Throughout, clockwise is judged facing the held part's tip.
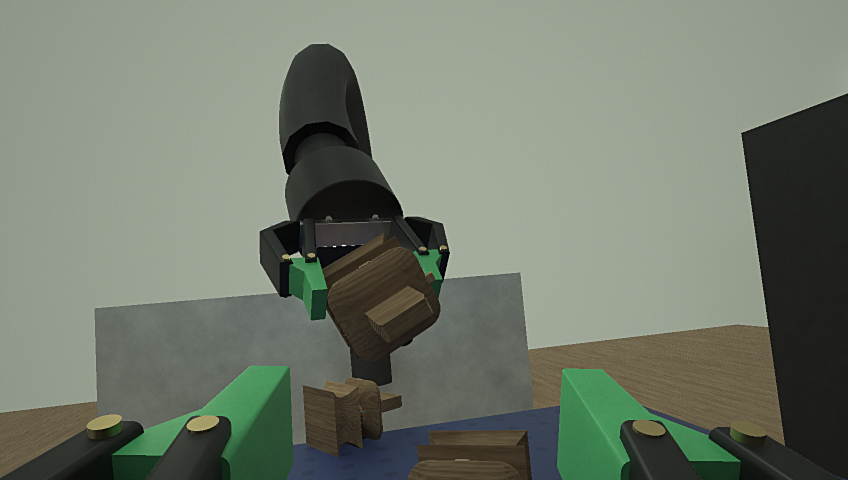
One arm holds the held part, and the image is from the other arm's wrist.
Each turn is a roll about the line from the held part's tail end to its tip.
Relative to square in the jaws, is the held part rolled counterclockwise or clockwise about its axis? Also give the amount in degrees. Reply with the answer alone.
27 degrees counterclockwise
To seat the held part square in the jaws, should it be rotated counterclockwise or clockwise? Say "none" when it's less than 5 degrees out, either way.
Clockwise
